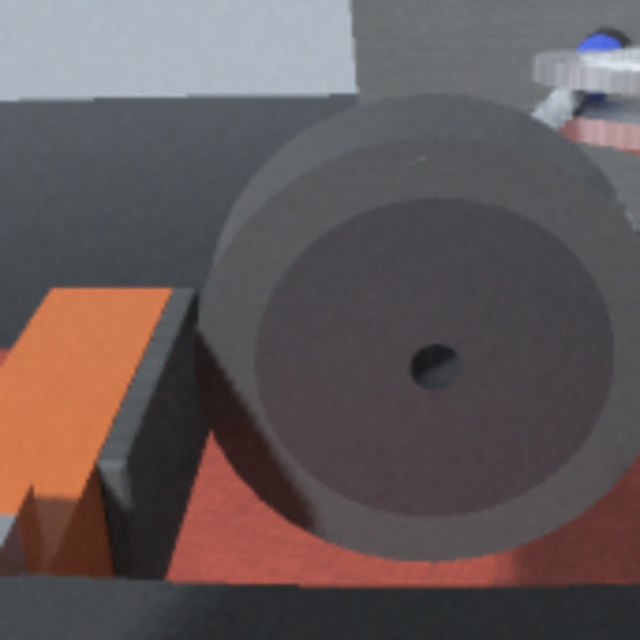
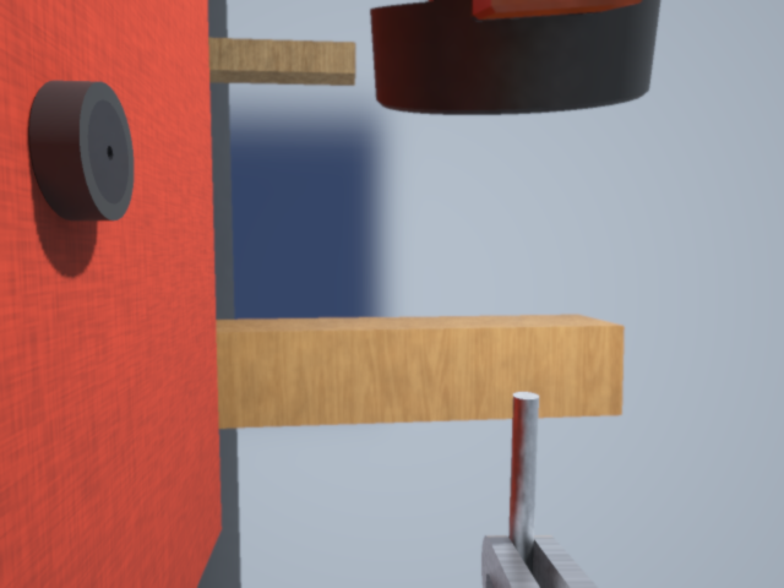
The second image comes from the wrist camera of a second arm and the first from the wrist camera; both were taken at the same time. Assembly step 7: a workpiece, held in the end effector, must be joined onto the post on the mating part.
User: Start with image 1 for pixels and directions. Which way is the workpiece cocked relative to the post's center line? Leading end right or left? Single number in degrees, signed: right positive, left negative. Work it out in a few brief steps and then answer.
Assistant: Leading end at x=428, y=301
10 mm back along its center line: x=433, y=343
If it were straight, that would be at x=401, y=335
The difference has a component of 30.5 px right
At about 9.65 px/mm, that's 30.5 / 9.65 = 3.2 mm
Its tail end leans asin(3.2 / 10) = 19° that way, so its leading end points left
Answer: -19
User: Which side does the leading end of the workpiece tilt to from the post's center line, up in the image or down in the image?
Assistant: up
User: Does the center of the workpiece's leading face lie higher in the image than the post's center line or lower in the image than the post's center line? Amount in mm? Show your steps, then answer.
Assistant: Leading end at x=428, y=301, post at x=529, y=139
Gap along the axis ≈ 55.0 mm
Pushed straight on, it lands at x=530, y=175
Its miss has a component of 35.3 px down in the image
Scale that way ≈ 6.6 px/mm
Offset = 35.3 / 6.6 = 5.3 mm
Answer: lower, 5.3 mm
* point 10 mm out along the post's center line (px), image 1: x=515, y=155
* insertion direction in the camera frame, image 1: [0.27, -0.29, 0.92]
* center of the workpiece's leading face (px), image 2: x=506, y=96
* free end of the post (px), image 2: x=526, y=395
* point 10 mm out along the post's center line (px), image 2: x=527, y=344
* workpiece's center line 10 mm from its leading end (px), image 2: x=508, y=34
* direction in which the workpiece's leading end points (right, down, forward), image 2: [0.06, 0.90, 0.43]
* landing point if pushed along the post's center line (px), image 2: x=498, y=396
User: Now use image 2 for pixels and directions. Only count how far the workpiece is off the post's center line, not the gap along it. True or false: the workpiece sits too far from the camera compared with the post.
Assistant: False
